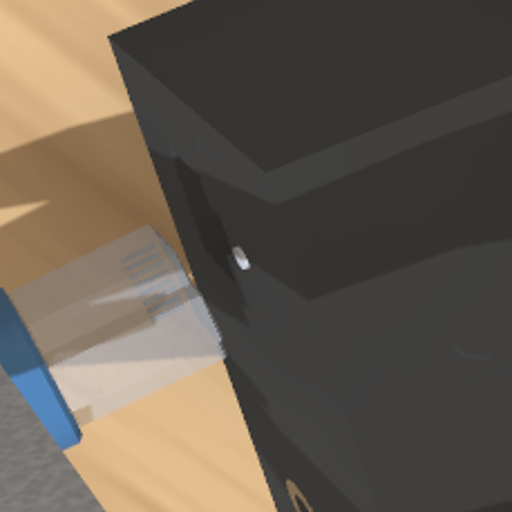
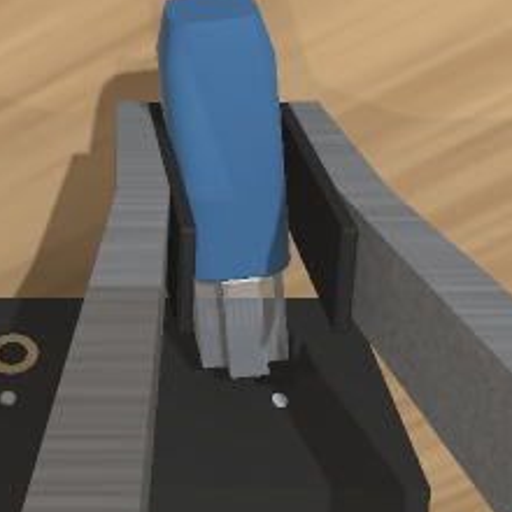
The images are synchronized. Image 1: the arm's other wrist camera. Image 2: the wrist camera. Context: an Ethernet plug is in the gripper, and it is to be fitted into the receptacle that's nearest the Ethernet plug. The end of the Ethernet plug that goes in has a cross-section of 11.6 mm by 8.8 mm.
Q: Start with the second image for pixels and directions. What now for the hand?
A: Tilt the Ethernet plug's tail end 5° right, pivoting on its tip. Turn it 3° clockwise, as seen from its tail end. Shift the Ethernet plug 3.6 mm right and 4.4 mm away from the camera. Then slide it straight in.
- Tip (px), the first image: (188, 288)
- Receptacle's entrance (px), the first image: (202, 214)
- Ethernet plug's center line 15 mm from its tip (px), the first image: (42, 359)
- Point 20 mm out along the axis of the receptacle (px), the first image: (2, 293)
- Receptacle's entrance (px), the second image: (267, 354)
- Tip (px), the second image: (240, 347)
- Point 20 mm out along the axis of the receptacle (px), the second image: (270, 231)
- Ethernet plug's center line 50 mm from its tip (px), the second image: (211, 12)
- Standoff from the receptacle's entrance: 4.2 mm
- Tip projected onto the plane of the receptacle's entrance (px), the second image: (240, 373)
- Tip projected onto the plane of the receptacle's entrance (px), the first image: (232, 271)
